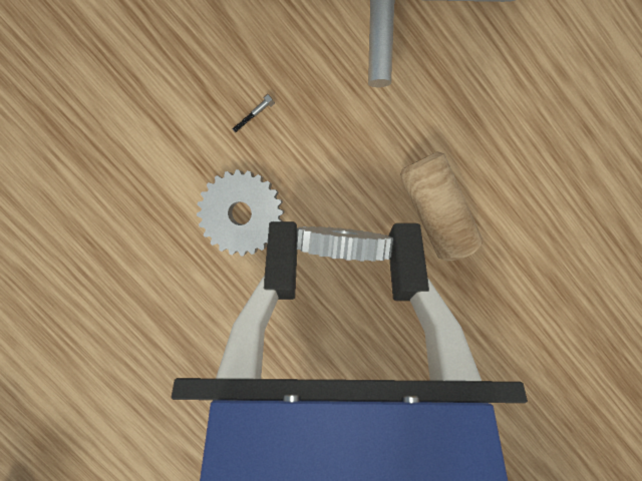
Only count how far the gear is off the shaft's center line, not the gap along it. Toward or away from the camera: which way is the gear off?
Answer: Away from the camera
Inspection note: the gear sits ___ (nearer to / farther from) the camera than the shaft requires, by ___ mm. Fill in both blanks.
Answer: Farther from, 6.0 mm
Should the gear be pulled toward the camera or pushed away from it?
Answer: pulled
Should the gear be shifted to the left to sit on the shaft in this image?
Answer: No
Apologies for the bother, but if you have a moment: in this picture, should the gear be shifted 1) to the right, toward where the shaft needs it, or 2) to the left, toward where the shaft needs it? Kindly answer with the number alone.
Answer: 1
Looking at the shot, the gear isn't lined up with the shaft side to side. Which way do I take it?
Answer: Right
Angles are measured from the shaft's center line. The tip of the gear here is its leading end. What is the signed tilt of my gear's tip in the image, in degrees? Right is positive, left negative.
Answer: 5°
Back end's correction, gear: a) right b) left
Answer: a
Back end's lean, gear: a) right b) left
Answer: b
